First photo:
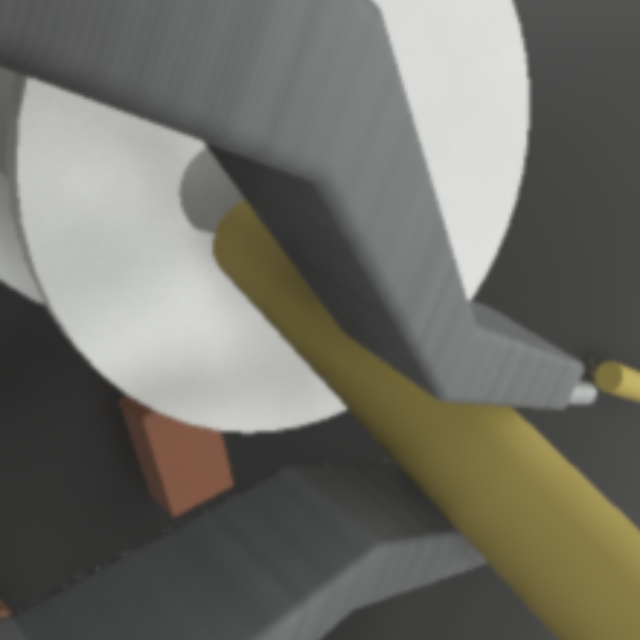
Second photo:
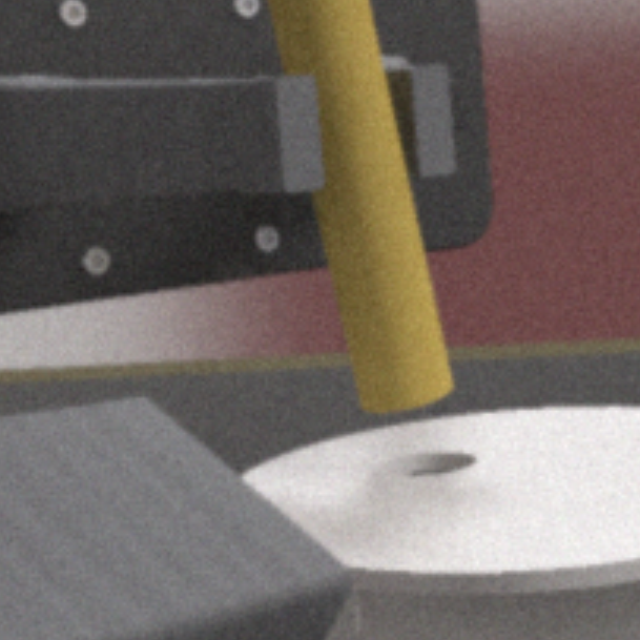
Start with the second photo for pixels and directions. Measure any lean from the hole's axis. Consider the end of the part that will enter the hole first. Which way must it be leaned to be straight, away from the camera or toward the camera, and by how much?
Toward the camera, 6°
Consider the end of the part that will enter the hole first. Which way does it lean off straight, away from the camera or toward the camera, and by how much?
Away from the camera, 6°
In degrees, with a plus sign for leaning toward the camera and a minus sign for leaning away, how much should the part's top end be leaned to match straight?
-6°
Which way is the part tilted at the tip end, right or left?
Right
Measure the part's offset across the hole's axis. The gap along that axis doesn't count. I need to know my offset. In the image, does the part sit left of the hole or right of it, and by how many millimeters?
Left of it, 3.1 mm
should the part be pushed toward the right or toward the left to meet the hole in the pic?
toward the right
